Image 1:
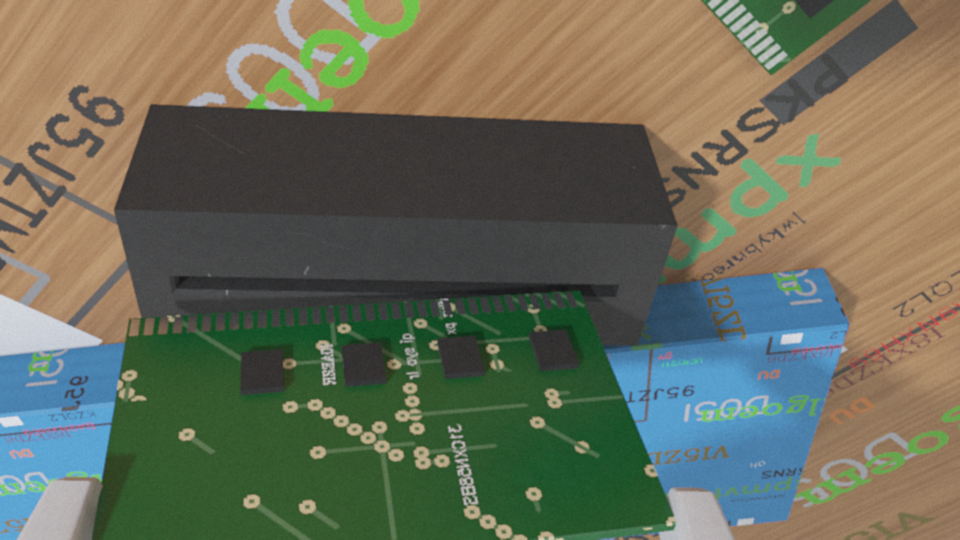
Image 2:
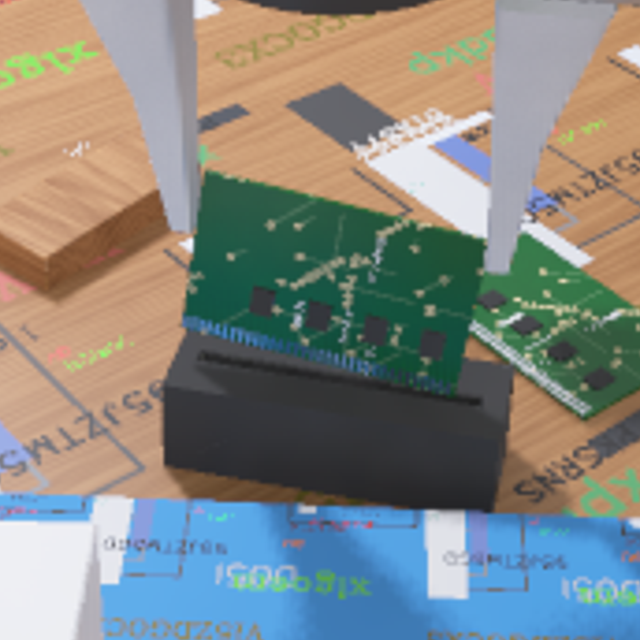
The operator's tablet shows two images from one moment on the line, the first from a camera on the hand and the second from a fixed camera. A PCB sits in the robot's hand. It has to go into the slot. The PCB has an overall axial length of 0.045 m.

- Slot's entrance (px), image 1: (402, 289)
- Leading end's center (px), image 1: (365, 307)
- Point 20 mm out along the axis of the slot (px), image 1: (403, 389)
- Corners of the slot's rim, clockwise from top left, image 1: (173, 278), (619, 287), (615, 299), (176, 291)
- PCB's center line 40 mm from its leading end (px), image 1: (394, 525)
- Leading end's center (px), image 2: (317, 360)
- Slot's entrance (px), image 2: (339, 377)
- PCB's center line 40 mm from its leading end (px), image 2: (343, 222)
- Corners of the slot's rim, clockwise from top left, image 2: (202, 351), (482, 397), (480, 404), (199, 359)
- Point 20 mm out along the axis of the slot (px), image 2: (341, 313)
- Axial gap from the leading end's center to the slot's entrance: 4.1 mm
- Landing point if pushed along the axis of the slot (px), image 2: (316, 373)
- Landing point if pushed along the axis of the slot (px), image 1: (366, 288)
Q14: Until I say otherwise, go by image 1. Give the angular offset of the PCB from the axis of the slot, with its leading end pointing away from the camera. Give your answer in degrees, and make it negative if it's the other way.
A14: 6
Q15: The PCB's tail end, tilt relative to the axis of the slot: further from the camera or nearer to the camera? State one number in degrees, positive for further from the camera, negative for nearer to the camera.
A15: -6
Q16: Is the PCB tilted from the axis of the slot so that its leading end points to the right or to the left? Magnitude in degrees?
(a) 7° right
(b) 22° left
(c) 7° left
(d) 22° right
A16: c
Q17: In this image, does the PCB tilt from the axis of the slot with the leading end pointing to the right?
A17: No
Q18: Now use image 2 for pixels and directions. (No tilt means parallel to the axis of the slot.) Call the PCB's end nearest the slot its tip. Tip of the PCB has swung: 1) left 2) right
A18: 1
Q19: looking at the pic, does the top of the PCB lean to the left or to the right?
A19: right
